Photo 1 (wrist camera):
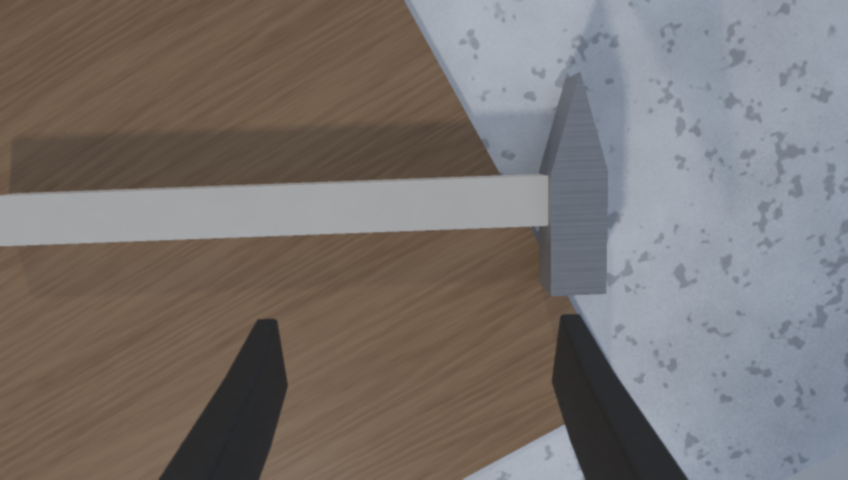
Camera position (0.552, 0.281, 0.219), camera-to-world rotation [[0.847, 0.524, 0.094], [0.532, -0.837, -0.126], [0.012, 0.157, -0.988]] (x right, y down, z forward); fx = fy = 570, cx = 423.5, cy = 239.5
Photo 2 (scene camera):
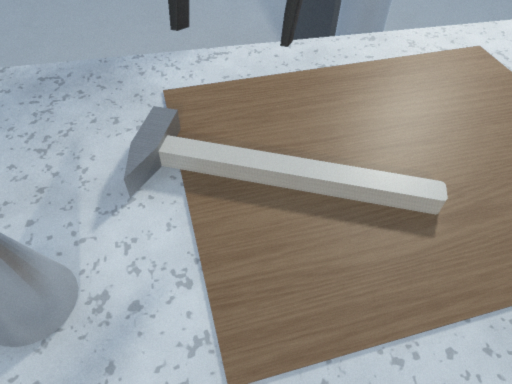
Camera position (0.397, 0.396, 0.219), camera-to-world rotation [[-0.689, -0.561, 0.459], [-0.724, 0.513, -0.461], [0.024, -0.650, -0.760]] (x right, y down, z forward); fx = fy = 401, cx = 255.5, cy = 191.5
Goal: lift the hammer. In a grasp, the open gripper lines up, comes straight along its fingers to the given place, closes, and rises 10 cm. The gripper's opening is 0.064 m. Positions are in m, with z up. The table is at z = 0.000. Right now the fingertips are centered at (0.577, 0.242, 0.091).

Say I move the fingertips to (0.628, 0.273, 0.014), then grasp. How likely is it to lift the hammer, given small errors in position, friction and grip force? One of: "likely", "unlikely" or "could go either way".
likely

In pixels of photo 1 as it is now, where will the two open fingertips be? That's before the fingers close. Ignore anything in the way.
(494, 280) and (666, 277)

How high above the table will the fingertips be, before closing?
0.014 m

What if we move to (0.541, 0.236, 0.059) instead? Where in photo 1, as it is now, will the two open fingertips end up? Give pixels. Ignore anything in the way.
(186, 266) and (411, 262)

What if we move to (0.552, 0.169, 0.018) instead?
(172, 410) and (343, 407)

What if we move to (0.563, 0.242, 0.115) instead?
(190, 360) and (523, 355)

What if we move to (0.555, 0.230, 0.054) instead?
(227, 304) and (442, 301)

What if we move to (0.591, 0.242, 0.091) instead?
(331, 383) and (601, 378)

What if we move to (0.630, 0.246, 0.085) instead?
(479, 436) and (730, 432)

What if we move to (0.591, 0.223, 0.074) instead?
(308, 413) and (543, 409)

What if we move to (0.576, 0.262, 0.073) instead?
(333, 262) and (577, 259)
